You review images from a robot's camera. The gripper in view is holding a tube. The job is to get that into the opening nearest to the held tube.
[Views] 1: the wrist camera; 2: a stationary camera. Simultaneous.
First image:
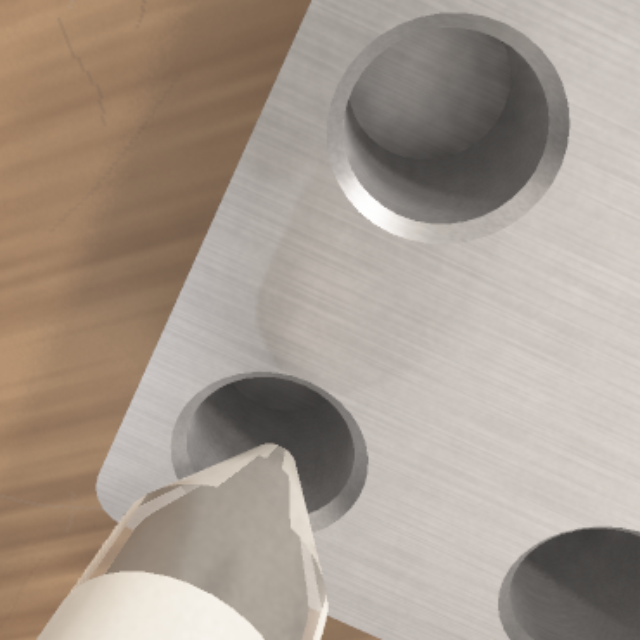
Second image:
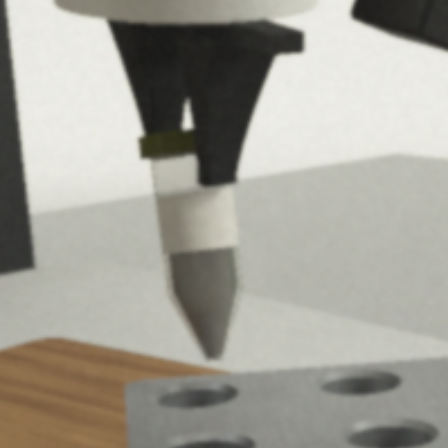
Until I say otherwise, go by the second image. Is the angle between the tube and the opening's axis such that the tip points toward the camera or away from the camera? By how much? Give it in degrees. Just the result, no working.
toward, 10°
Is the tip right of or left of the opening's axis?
right
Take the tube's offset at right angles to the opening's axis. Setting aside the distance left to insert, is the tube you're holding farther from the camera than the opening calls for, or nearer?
Farther
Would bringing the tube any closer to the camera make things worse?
No
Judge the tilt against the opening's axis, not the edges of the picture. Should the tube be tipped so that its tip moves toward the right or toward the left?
Its tip should move toward the left.
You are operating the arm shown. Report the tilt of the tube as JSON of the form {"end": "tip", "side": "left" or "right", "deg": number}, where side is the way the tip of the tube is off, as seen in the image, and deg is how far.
{"end": "tip", "side": "right", "deg": 4}
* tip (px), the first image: x=273, y=463
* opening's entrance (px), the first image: x=268, y=458
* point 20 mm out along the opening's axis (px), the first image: x=250, y=556
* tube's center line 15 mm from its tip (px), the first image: x=237, y=538
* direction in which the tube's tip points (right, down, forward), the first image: [0.30, -0.32, 0.90]
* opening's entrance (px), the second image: x=194, y=394
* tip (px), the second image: x=214, y=359
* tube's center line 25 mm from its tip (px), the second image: x=204, y=282
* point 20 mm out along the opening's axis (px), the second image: x=190, y=334
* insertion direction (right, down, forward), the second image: [0.04, 0.93, 0.37]
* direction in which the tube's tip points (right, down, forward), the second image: [0.12, 0.97, 0.21]
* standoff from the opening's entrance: 0.011 m
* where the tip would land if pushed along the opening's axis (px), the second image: x=216, y=391
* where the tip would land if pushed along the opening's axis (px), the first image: x=281, y=416
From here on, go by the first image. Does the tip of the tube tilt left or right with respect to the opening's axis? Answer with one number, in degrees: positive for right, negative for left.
10
